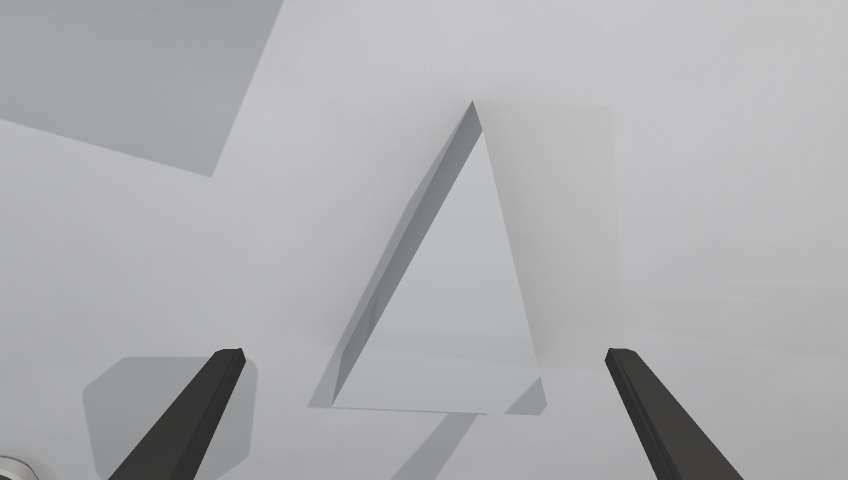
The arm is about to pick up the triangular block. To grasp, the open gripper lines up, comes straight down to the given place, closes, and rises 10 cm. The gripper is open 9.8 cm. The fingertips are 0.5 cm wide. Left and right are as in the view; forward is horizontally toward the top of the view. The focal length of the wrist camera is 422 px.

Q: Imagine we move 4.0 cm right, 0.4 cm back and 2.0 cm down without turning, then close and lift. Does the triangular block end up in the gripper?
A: No.

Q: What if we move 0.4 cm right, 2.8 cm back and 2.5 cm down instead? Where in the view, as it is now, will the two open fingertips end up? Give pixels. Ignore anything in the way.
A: (298, 352) and (573, 351)

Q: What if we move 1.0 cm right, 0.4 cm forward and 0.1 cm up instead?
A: (276, 348) and (649, 347)

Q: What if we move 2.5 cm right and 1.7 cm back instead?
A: (342, 393) and (677, 393)
